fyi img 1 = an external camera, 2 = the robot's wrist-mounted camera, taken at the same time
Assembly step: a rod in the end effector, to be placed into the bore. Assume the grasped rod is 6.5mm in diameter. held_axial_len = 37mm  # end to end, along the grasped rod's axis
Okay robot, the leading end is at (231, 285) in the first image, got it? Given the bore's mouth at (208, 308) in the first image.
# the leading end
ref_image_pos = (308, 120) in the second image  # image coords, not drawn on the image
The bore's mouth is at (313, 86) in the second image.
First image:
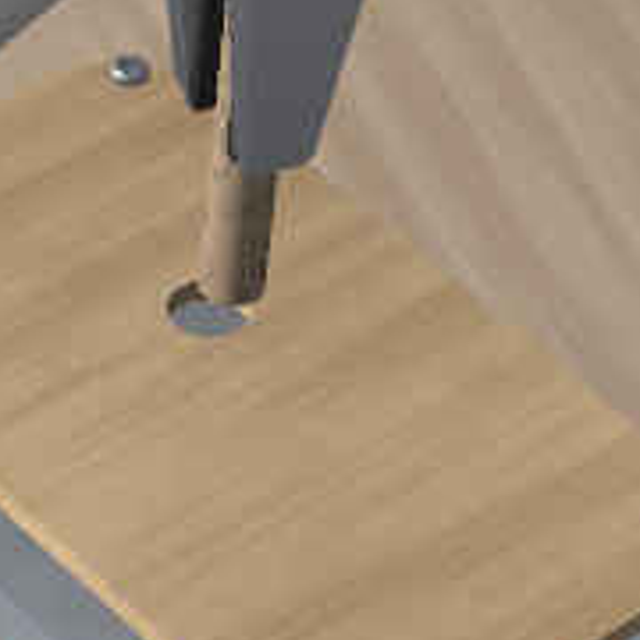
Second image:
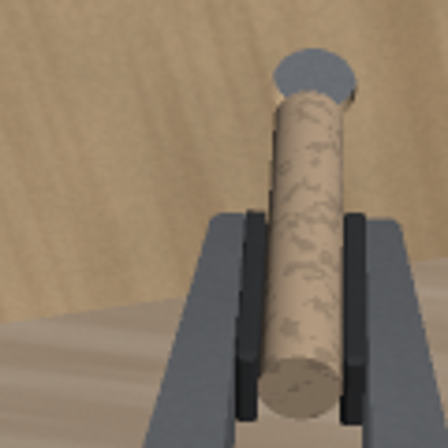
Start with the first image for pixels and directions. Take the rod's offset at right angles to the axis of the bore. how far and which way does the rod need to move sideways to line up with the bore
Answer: 2 mm left
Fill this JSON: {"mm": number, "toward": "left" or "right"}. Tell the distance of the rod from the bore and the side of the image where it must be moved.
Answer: {"mm": 2, "toward": "left"}
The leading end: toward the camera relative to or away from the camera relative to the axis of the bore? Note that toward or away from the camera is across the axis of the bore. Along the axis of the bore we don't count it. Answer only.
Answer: away
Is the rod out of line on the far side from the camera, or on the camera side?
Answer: On the far side from the camera, 1 mm.
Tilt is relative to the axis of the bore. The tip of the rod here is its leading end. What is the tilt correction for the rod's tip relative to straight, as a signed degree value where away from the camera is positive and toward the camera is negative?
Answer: +3.5°
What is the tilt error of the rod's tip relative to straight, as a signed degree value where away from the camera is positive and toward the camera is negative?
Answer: -3.5°
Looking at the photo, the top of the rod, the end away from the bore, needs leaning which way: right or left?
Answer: left
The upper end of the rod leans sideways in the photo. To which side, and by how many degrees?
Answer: Right, 2.4°
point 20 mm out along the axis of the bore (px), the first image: (215, 155)
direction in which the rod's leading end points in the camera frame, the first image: [-0.09, 0.81, 0.58]
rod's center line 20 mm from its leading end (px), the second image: (304, 249)
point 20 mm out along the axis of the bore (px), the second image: (302, 198)
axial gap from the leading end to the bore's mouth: 3 mm
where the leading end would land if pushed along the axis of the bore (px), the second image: (309, 107)
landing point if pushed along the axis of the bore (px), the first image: (230, 303)
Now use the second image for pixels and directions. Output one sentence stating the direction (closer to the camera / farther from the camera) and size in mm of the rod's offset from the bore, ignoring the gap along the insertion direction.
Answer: The rod is 2 mm farther from the camera.
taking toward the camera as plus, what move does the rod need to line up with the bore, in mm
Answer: +2 mm
